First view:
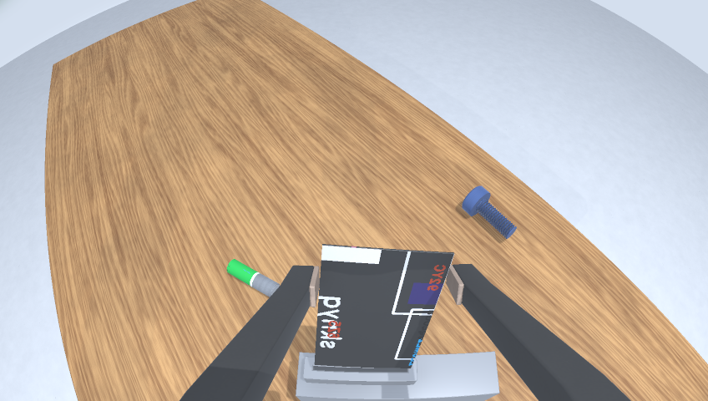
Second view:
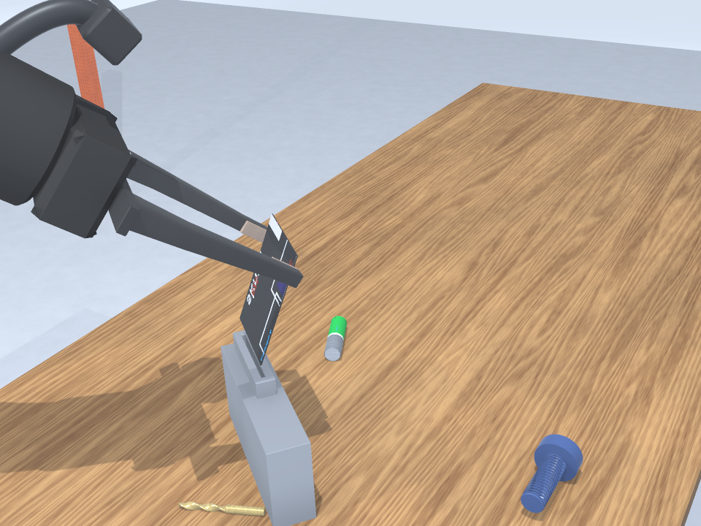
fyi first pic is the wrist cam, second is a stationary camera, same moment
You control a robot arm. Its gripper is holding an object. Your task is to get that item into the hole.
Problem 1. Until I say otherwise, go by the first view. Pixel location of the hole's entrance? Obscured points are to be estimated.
(360, 369)
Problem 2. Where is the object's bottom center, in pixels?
(363, 366)
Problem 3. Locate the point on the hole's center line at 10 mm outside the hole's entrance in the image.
(360, 365)
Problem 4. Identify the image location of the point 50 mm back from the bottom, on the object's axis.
(377, 309)
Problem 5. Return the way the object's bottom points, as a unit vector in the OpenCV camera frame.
[-0.11, 0.84, 0.53]
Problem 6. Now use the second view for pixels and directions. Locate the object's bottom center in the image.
(250, 341)
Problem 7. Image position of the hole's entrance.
(253, 354)
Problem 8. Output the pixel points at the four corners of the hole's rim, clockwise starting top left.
(241, 334), (245, 333), (265, 376), (261, 377)
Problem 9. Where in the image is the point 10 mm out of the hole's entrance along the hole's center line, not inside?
(251, 342)
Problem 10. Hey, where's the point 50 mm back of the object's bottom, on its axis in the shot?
(269, 280)
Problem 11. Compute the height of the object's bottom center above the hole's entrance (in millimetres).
12.5 mm
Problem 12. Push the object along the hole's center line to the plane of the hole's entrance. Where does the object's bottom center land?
(251, 356)
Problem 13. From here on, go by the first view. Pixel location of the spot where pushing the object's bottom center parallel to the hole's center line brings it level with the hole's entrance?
(362, 371)
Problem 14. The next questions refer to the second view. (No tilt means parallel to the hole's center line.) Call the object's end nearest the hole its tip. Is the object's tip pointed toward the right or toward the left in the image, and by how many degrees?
Toward the left, 20°
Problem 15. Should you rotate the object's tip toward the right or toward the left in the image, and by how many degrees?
Toward the right, 20°
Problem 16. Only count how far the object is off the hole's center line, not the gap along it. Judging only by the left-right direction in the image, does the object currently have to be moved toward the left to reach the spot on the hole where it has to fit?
No
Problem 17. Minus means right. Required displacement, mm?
-1.0 mm
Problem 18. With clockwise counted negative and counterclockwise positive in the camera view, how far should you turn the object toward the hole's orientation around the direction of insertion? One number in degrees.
-2°
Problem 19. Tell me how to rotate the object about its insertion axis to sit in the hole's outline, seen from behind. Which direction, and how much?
Clockwise, 2 degrees
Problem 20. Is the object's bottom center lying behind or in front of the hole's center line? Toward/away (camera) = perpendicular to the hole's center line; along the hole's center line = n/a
In front
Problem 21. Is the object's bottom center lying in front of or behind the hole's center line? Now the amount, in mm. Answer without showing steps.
In front, 1.6 mm
